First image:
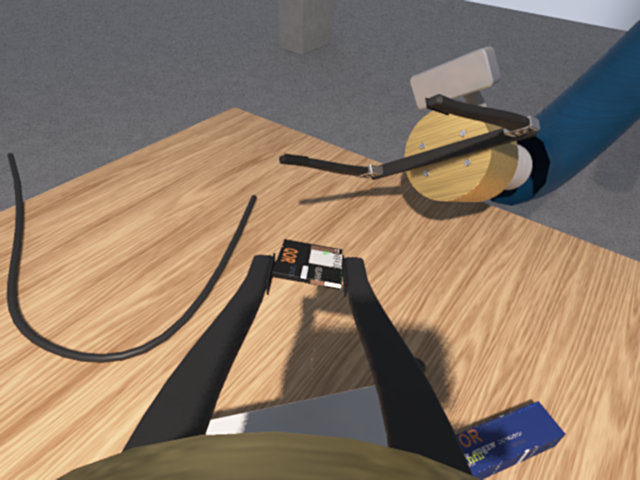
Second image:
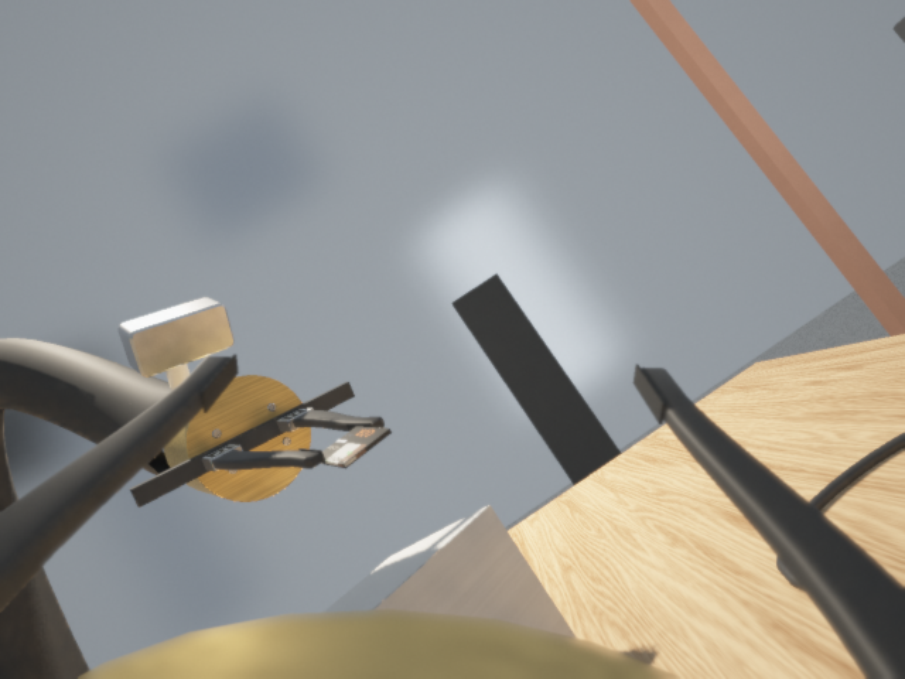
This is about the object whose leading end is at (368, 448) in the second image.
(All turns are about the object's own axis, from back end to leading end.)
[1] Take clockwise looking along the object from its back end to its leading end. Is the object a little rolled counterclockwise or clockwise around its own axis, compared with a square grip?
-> clockwise
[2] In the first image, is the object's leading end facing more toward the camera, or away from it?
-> away
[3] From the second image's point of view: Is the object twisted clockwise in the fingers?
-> no
